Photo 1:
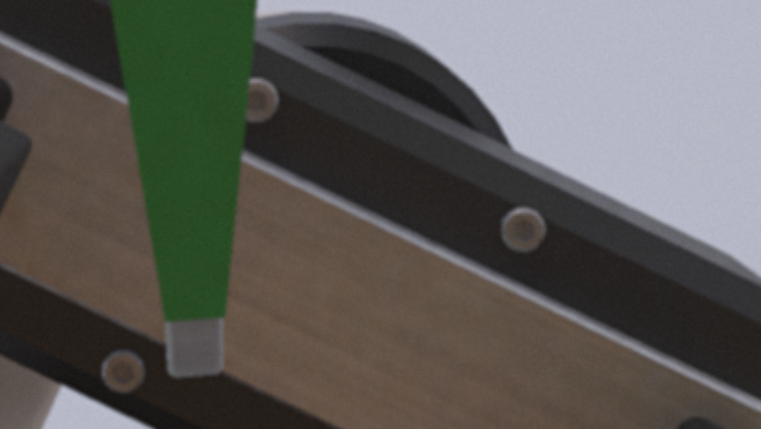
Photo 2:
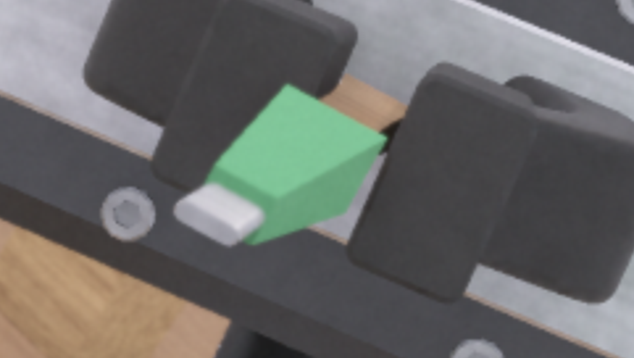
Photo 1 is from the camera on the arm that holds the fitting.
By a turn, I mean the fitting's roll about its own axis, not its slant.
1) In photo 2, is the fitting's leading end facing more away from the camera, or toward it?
Toward
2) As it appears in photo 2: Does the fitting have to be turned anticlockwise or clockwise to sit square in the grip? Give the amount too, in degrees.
5° anticlockwise
